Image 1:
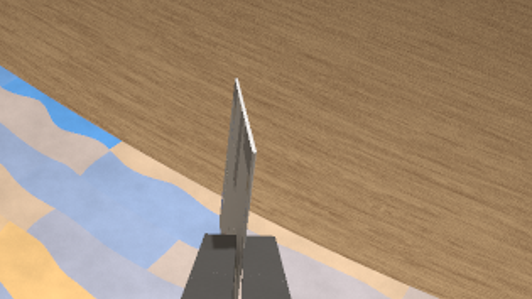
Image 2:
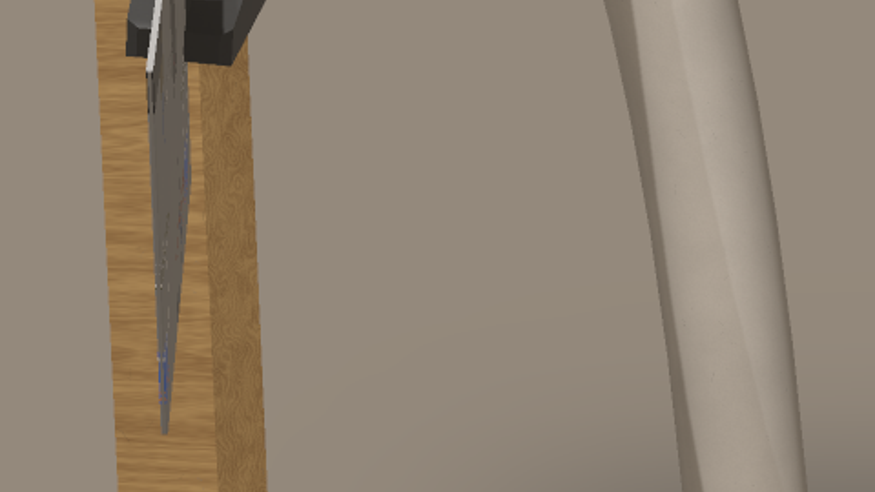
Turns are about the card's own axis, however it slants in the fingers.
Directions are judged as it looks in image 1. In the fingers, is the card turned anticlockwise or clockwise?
clockwise
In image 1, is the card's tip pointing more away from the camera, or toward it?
away
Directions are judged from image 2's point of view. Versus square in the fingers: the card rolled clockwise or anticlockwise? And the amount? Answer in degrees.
anticlockwise, 4°
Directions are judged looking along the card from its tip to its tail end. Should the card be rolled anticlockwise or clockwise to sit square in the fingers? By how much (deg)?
clockwise, 4°
